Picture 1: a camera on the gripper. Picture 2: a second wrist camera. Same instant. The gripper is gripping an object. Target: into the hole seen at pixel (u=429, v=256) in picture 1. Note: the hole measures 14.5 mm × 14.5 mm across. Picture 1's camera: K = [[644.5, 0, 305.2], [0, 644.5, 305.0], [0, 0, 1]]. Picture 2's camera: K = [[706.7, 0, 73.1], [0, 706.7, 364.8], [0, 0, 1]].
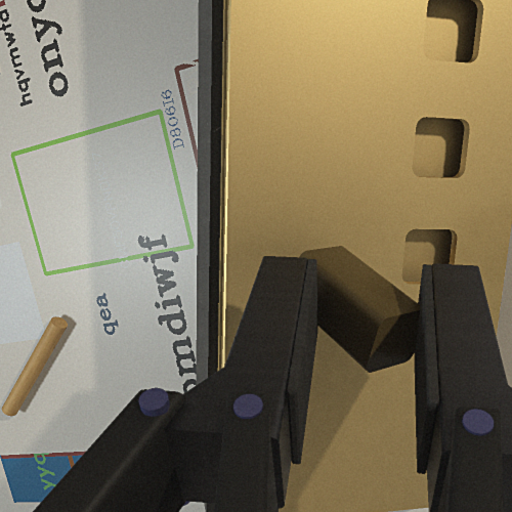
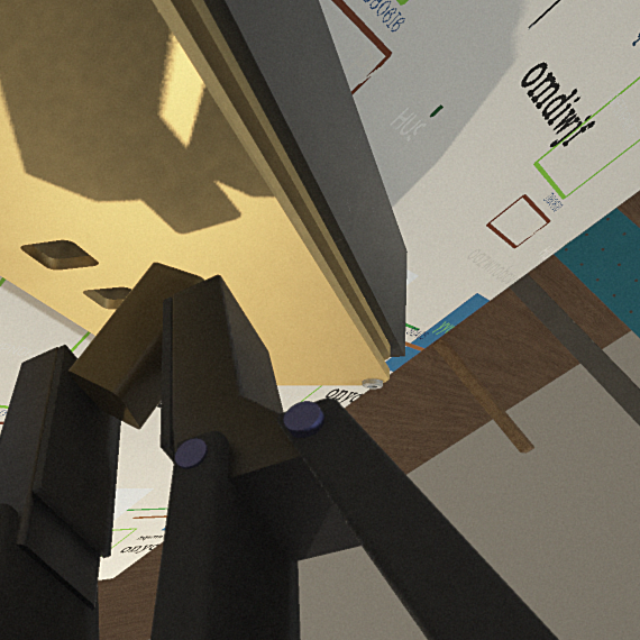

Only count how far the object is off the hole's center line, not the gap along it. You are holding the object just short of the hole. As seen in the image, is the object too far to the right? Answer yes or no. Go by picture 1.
No
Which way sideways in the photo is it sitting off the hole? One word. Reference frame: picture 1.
left
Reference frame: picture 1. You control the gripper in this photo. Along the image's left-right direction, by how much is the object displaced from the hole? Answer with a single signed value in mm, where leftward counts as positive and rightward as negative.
+33 mm
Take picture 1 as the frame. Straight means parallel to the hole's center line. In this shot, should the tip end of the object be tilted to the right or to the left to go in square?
It should be tilted to the right.
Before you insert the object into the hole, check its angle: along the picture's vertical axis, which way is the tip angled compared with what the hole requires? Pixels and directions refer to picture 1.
Up
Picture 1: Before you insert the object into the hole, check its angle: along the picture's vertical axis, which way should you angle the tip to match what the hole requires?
Down
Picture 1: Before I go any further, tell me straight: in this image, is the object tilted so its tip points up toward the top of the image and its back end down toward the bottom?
Yes
